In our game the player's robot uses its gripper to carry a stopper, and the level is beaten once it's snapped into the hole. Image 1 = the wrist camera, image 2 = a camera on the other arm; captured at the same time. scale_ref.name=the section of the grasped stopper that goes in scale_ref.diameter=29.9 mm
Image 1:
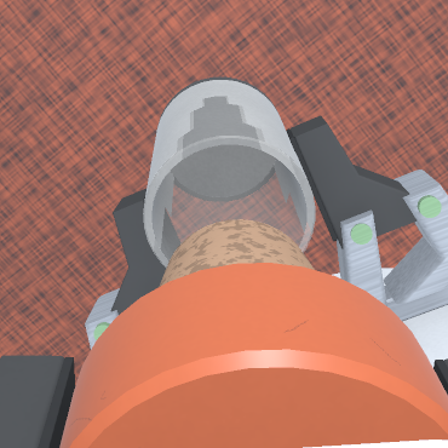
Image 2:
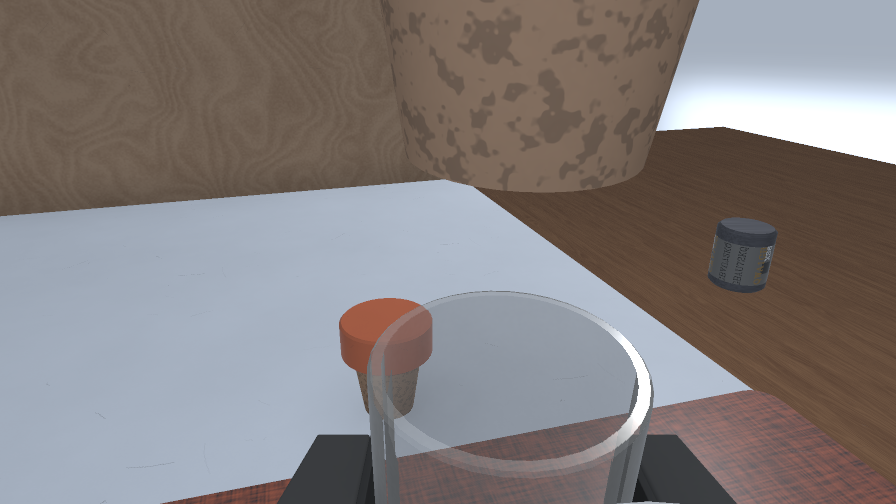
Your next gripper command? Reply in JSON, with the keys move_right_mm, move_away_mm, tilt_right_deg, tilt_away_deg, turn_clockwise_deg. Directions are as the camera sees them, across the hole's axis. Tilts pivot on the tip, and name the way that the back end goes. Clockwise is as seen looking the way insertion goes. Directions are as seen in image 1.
{"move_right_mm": 0.0, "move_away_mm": 0.1, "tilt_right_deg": 0, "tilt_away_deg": 0, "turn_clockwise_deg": 0}
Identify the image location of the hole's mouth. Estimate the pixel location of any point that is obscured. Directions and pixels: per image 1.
[229, 218]
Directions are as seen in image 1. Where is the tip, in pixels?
[237, 287]
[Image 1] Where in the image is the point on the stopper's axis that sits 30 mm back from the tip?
[253, 422]
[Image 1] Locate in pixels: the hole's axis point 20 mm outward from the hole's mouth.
[235, 268]
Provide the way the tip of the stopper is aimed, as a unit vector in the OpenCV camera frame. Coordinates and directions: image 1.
[0.01, -0.30, 0.96]
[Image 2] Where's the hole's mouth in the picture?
[507, 361]
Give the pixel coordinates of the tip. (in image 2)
[522, 150]
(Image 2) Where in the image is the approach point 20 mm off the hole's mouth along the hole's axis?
[518, 206]
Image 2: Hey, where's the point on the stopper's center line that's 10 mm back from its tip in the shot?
[529, 45]
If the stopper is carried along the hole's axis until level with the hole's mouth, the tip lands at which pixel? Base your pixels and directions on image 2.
[507, 360]
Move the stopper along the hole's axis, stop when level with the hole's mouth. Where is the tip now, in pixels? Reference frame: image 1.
[229, 217]
